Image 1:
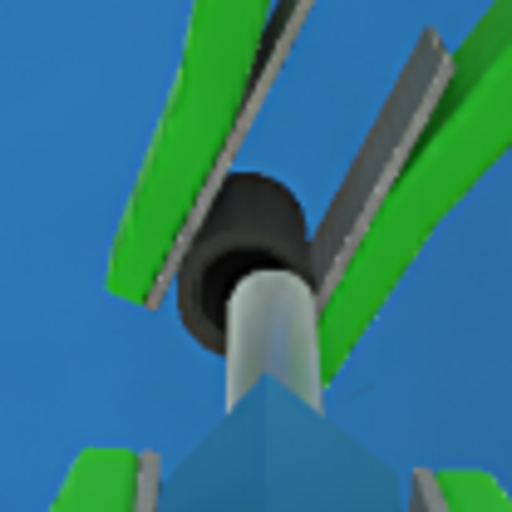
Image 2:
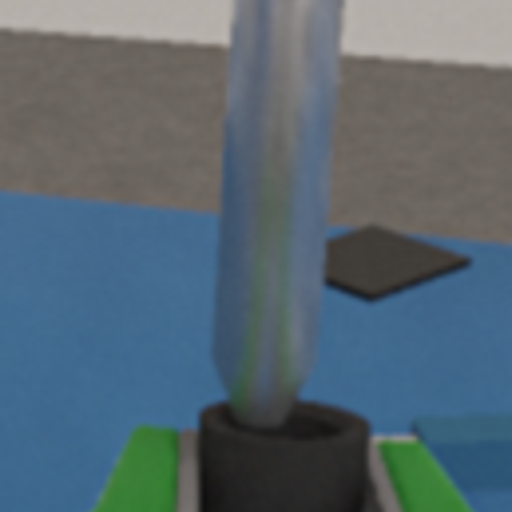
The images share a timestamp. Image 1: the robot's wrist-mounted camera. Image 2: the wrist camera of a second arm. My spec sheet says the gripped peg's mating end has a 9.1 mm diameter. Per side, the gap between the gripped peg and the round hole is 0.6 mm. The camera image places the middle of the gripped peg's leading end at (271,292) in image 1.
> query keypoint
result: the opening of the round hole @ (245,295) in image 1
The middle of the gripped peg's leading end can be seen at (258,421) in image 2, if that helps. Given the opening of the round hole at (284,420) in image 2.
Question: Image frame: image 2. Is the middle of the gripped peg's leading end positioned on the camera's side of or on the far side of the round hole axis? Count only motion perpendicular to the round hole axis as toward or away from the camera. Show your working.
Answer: Image 2: tip at (258,421), round hole at (284,420)
Image 1: tip at (271,292), round hole at (245,295)
Let g be the gap along the axis, d the offset away from image 2's camera, and s the offset to the right in image 2
s ≈ -2.2 mm
In image 2 it looks -0.3 mm out along the axis: 0.96 g + 0.27 d = -0.3
In image 1 it looks -0.2 mm out along the axis: 0.32 g + 0.8 d - 0.5 s = -0.2
Solving: g = 0.2 mm, d = -1.7 mm
Final answer: camera's side
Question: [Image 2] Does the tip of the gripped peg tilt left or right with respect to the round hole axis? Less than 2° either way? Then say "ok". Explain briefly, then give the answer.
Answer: Tip at (258,421)
30 mm back along its center line: (283,66)
If it were straight, that would be at (283,66)
The difference has a component of 0.1 px left
At about 12.32 px/mm, that's 0.1 / 12.32 = 0.0 mm
Its back end leans asin(0.0 / 30) = 0° that way
Final answer: ok
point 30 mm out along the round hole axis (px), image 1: (249,399)
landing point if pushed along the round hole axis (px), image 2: (258,423)
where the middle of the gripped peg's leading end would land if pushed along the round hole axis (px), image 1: (271,291)
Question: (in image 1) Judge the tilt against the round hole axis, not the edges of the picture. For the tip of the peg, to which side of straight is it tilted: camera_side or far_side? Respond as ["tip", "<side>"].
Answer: ["tip", "camera_side"]
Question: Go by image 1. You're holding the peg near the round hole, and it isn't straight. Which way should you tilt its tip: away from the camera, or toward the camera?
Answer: away
